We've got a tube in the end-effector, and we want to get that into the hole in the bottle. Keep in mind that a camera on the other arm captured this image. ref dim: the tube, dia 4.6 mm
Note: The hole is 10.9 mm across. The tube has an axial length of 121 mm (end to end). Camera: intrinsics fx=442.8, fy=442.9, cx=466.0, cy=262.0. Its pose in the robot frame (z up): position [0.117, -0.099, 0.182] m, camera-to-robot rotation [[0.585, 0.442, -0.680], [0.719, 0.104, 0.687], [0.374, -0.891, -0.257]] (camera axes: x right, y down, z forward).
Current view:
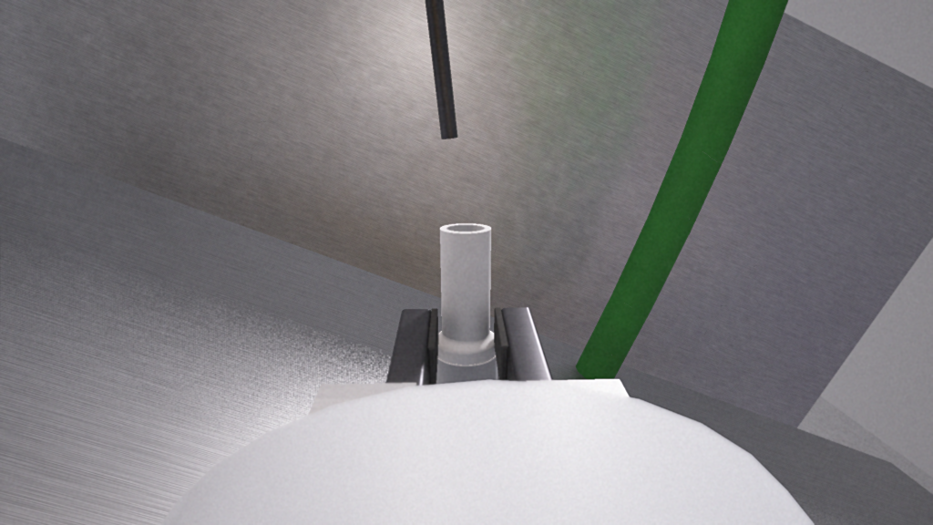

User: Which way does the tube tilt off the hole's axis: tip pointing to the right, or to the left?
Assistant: right

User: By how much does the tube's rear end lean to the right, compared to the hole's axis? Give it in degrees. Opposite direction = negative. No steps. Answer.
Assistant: -6

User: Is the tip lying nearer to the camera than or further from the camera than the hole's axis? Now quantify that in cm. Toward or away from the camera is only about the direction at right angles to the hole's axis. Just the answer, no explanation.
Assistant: further, 0.4 cm

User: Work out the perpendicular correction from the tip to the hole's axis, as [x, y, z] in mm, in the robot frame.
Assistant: [5.8, 0.4, 1.7]

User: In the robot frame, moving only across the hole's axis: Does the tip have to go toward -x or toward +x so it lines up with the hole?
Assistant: +x

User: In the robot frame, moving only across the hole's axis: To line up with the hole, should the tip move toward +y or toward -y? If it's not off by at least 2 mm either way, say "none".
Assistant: none

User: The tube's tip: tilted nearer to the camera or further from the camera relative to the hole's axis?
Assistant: further

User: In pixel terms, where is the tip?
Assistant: [449, 138]

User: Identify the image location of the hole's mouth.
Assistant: [465, 228]

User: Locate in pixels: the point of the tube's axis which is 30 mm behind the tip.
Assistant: [435, 14]

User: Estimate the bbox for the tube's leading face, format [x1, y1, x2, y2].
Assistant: [441, 137, 457, 139]

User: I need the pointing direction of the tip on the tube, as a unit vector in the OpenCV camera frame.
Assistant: [0.10, 0.93, 0.35]

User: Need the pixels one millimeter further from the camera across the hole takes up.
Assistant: 0.7

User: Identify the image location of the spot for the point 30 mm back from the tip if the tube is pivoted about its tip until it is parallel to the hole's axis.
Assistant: [448, 16]

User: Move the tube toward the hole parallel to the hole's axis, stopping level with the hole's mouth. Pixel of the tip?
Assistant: [450, 225]
